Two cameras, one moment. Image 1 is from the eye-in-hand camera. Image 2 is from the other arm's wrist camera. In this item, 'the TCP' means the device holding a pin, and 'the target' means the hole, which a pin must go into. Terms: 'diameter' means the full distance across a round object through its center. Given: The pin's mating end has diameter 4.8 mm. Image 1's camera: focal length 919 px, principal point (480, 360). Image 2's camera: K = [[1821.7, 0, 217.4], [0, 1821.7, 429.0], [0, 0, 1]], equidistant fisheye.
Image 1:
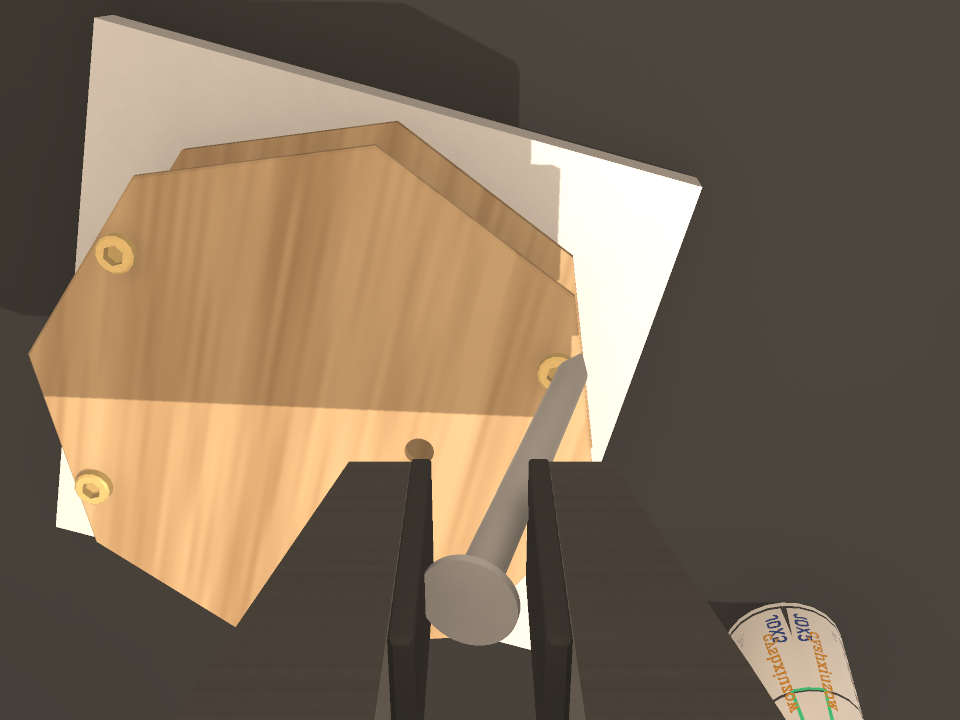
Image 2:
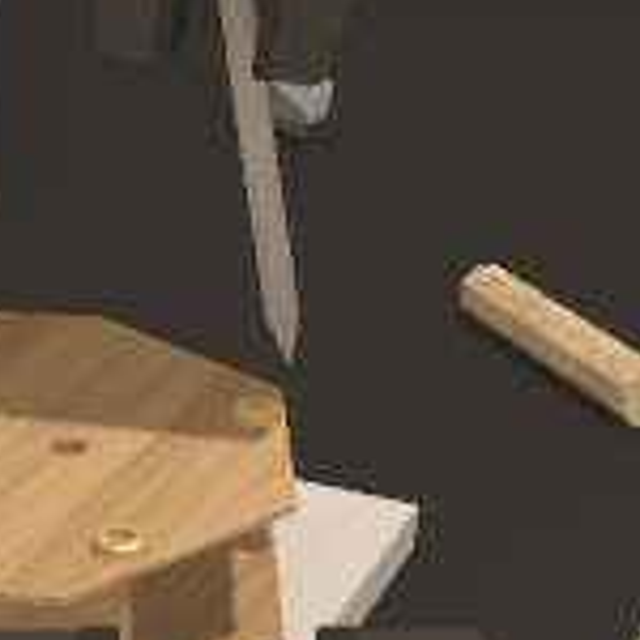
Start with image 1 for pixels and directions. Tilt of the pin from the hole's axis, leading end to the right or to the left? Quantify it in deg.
Right, 11.5°
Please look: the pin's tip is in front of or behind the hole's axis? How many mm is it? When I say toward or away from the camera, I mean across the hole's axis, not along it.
In front, 26 mm
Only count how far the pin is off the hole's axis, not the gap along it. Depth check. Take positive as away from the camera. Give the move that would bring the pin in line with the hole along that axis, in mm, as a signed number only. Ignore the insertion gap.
+26
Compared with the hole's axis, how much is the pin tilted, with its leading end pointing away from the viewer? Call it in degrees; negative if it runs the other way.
-2.3
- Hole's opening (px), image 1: (419, 451)
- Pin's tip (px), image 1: (580, 355)
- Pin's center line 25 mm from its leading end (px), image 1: (547, 429)
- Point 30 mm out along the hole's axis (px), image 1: (391, 551)
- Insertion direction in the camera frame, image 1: [0.08, -0.41, 0.91]
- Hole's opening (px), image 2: (69, 446)
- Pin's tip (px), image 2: (288, 361)
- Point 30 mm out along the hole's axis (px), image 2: (75, 235)
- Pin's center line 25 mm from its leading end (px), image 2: (265, 195)
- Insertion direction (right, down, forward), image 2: [-0.06, 0.92, 0.39]
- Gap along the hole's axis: 7 mm
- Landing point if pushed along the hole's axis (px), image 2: (285, 405)
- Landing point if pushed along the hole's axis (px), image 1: (579, 338)
